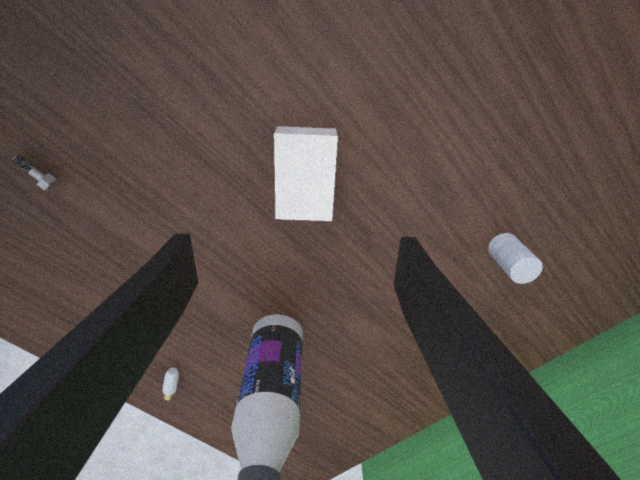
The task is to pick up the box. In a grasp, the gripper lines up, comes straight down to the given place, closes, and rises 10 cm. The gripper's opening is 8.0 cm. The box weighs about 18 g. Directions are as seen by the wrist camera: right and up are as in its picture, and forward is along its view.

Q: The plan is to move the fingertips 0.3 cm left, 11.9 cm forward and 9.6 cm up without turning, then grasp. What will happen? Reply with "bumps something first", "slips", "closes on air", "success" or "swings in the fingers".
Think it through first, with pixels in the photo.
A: Open fingertips: (248, 119) and (358, 121)
Their height above the table: 0.9 cm
Way in: clear.
The fingers overlap it by 1.6 cm from their tips.
Width at the pads: 4.4 cm
Once gripped, the pads press on it head-on.
Weight: about 18 g
Center of mass: (305, 174), 3.2 cm horizontally from the middle of where it's gripped
The pads can hold that.
Answer: success

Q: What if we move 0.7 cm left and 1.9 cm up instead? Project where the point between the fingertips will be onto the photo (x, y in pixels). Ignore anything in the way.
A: (278, 213)

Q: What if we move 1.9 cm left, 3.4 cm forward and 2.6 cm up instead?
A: (261, 203)

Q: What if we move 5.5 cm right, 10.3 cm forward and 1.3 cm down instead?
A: (385, 270)

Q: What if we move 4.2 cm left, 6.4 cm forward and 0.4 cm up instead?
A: (230, 247)

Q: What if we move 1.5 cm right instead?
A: (333, 261)

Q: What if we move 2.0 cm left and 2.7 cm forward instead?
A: (257, 257)

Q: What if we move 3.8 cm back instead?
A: (287, 268)
